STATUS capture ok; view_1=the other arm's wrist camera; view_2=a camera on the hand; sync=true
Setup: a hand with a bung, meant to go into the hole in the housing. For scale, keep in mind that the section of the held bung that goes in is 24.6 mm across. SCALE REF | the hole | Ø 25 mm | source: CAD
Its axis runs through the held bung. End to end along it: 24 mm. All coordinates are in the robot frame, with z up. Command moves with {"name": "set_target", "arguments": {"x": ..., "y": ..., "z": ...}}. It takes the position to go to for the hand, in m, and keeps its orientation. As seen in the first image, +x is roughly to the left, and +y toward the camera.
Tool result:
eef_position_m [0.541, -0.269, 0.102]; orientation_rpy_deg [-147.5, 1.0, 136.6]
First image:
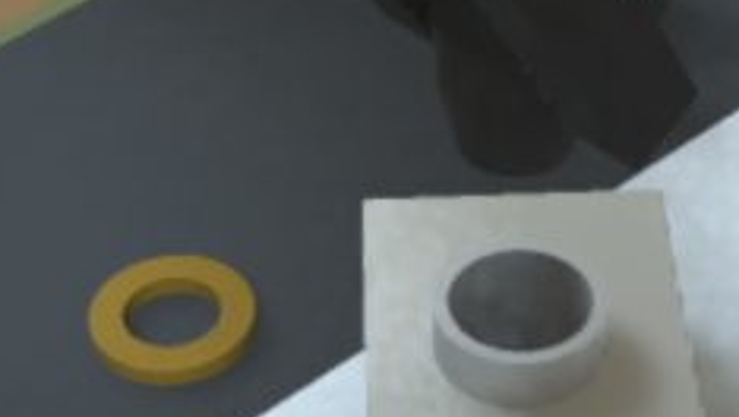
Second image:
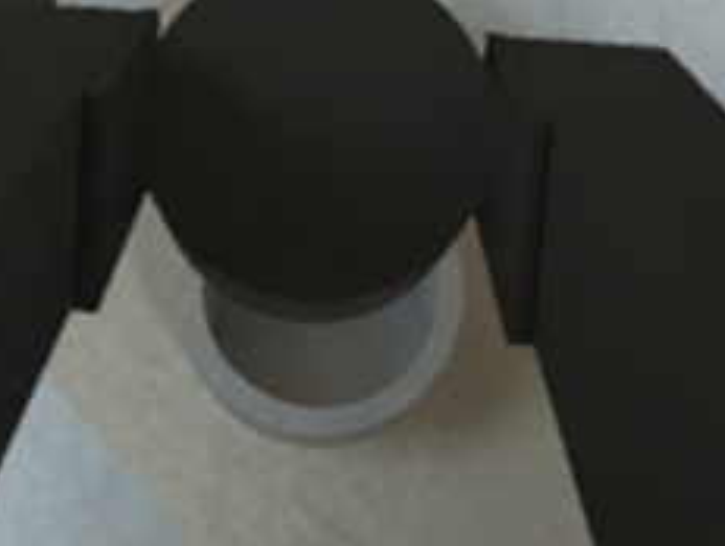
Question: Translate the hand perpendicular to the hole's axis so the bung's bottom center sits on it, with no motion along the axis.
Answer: {"name": "set_target", "arguments": {"x": 0.540, "y": -0.269, "z": 0.102}}
